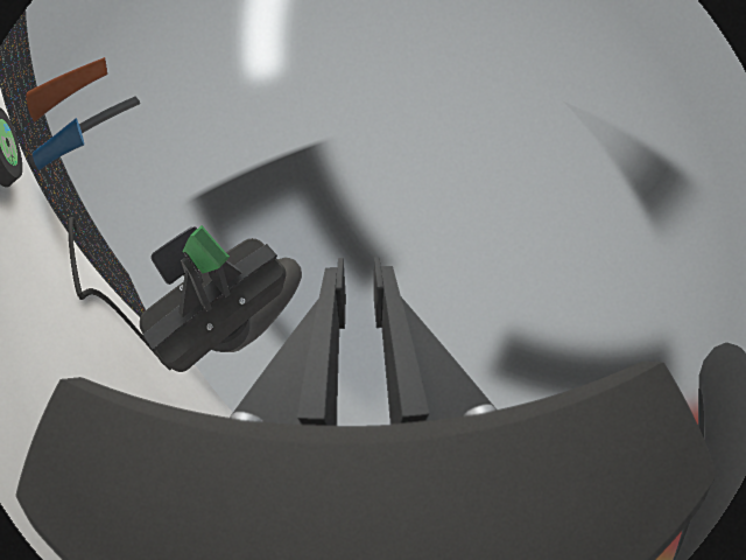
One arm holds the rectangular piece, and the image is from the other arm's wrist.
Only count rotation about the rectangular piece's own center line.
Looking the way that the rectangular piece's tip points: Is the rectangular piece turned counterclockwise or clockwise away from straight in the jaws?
Clockwise
